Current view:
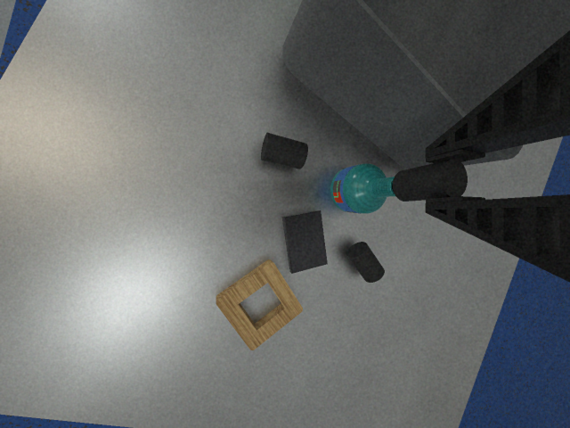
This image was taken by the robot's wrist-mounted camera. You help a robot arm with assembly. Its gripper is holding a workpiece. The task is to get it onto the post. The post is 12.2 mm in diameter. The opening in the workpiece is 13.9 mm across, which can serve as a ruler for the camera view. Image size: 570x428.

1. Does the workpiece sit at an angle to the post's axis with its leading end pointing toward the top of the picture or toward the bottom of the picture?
down
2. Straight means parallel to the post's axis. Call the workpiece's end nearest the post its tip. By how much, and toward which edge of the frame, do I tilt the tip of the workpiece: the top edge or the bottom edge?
3.4° toward the top edge
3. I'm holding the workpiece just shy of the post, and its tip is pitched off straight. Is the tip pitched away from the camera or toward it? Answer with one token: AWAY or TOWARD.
TOWARD
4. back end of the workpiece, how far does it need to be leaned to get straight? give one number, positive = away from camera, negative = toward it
-2.7°
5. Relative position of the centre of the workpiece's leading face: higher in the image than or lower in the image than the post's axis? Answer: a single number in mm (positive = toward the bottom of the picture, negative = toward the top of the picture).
0.0
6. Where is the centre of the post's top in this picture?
(398, 186)
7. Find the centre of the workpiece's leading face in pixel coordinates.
(404, 186)
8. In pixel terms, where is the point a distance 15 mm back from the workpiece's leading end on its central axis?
(428, 182)
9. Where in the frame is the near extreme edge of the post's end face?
(390, 187)
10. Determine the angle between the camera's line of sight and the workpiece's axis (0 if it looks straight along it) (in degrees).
48.8 deg
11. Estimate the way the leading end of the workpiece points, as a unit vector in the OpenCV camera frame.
[-0.35, 0.00, 0.94]
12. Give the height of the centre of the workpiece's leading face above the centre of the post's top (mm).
3.8 mm
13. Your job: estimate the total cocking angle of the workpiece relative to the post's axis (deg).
4.3 deg
